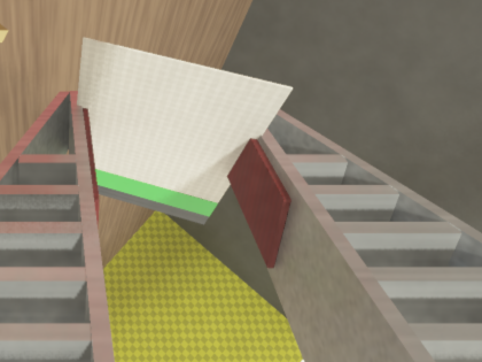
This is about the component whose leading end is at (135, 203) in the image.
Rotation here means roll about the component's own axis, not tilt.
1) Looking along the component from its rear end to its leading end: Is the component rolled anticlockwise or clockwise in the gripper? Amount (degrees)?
clockwise, 17°
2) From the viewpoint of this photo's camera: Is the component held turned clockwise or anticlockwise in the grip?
clockwise
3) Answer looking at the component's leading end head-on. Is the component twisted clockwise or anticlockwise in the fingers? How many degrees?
anticlockwise, 17°
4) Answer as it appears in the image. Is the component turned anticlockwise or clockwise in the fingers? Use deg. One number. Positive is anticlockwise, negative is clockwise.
-17
